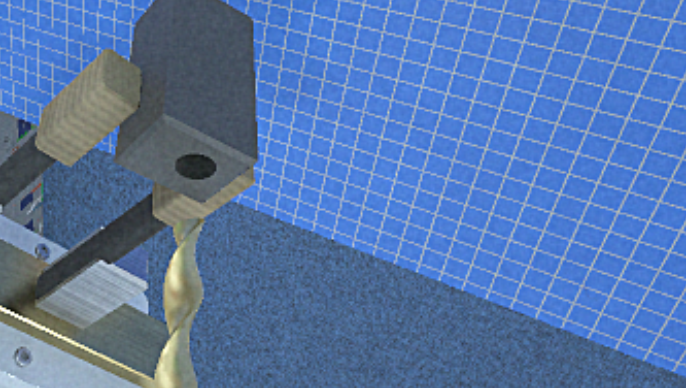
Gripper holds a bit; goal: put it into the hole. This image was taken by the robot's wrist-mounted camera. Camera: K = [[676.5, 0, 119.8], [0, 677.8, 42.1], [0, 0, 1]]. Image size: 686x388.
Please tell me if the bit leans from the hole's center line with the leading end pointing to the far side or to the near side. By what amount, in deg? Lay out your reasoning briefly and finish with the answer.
If it were straight, the bit would be seen about 57° from end-on
It's seen about 50° from end-on
Its tail end leans 57 - 50 = 7° to the near side, so its leading end points to the far side
Answer: Far side, 7 deg
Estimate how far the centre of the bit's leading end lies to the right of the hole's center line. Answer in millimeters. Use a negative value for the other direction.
-0.8
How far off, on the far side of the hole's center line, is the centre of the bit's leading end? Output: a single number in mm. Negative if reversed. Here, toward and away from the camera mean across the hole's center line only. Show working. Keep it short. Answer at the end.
Leading end at (188, 225), hole at (195, 166)
Gap along the axis ≈ 1.6 mm
Pushed straight in, it lands at (189, 218)
Its miss has a component of 51.9 px to the far side
Scale that way ≈ 2.9 px/mm
Offset = 51.9 / 2.9 = 17.9 mm
Answer: 17.9
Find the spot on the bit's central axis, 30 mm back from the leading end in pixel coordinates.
(178, 360)
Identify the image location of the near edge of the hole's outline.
(196, 153)
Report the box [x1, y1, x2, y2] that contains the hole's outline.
[174, 153, 216, 179]
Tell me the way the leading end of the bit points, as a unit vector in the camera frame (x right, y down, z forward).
[0.15, -0.58, 0.80]
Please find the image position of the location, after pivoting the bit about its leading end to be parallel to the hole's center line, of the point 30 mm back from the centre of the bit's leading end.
(181, 370)
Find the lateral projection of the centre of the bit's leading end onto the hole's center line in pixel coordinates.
(195, 173)
